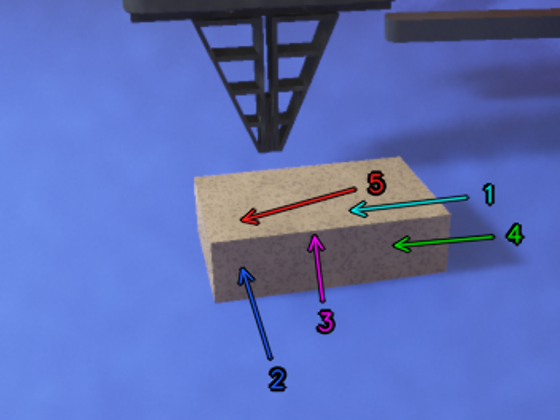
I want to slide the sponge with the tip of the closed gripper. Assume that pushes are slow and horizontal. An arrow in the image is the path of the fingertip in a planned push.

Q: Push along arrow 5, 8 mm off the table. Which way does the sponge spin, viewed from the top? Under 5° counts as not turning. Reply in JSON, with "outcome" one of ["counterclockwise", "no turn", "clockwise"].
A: {"outcome": "counterclockwise"}
